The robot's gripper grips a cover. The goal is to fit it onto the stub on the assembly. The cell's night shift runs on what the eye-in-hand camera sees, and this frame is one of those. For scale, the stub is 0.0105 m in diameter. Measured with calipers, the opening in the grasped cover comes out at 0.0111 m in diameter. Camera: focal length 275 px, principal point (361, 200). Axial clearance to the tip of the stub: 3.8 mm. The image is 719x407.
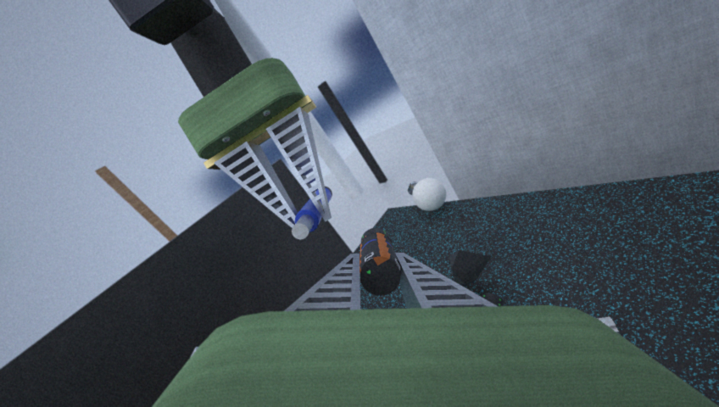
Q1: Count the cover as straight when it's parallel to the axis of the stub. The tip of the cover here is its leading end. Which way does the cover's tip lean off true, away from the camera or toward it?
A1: Away
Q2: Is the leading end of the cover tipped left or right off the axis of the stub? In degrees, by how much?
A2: Right, 3.2 deg
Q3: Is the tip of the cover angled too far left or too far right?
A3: Too far right
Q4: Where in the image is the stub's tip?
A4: (300, 231)
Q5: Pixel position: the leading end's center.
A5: (375, 242)
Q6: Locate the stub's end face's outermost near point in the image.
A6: (301, 223)
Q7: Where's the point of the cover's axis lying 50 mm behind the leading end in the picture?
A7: (379, 271)
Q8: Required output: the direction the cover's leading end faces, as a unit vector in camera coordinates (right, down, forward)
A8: [0.02, -0.10, 0.99]
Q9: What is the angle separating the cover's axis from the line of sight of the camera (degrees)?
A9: 14.6 deg
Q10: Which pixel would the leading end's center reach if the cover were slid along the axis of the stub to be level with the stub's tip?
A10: (375, 240)
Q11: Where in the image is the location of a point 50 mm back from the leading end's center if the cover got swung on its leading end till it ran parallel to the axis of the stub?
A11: (383, 282)
